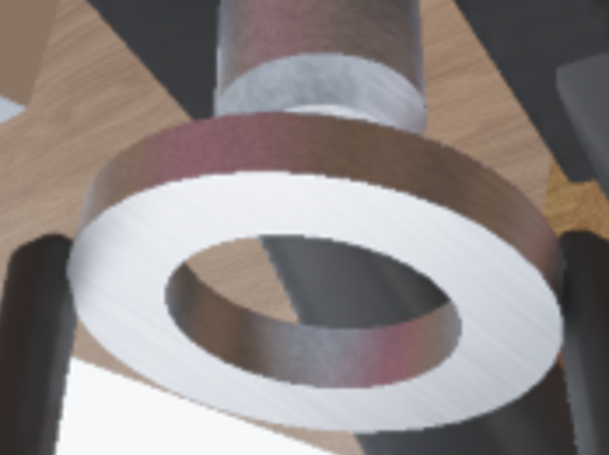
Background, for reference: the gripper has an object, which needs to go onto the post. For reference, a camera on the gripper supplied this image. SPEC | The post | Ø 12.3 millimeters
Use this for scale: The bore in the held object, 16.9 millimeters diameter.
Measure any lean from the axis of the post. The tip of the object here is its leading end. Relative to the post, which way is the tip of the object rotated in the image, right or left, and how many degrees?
Right, 8 degrees

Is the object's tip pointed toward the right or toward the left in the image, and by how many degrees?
Toward the right, 8°

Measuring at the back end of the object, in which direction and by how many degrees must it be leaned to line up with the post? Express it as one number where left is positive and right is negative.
-8°

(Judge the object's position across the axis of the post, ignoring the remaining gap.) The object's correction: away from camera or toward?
Toward the camera.

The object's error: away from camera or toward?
Away from the camera.
